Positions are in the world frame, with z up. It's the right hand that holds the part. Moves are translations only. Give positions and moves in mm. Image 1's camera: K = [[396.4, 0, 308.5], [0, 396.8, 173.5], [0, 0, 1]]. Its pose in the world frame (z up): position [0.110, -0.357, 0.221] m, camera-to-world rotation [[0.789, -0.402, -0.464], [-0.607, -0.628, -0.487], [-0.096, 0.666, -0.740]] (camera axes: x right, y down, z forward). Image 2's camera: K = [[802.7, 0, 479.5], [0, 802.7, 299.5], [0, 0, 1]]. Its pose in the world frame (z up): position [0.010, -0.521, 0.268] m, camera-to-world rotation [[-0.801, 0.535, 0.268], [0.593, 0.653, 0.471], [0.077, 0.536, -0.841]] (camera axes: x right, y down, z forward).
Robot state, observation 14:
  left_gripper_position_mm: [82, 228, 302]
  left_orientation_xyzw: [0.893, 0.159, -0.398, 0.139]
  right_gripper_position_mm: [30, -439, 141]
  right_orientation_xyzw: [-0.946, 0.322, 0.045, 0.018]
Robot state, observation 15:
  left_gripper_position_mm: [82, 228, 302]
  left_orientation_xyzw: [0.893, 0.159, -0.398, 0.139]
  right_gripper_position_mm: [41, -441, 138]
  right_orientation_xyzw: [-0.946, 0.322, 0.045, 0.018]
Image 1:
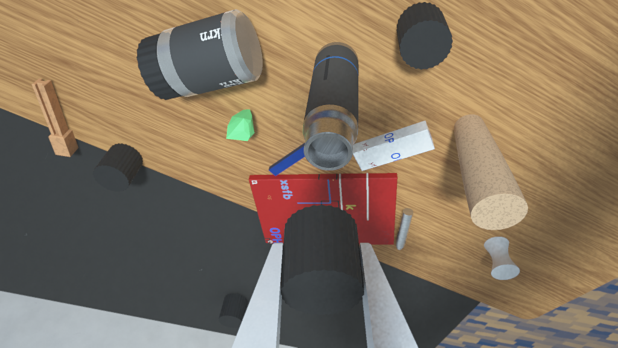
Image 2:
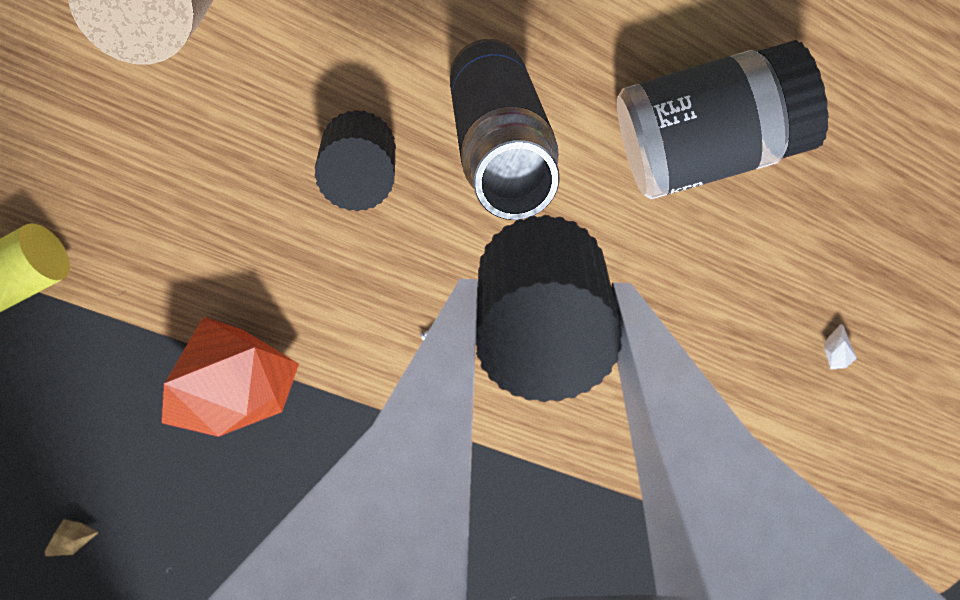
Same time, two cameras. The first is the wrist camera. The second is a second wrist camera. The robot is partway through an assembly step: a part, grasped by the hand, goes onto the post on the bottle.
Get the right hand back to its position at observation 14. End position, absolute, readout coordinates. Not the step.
[30, -439, 141]

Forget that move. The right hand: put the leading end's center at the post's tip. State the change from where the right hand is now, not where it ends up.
[0, 0, -44]
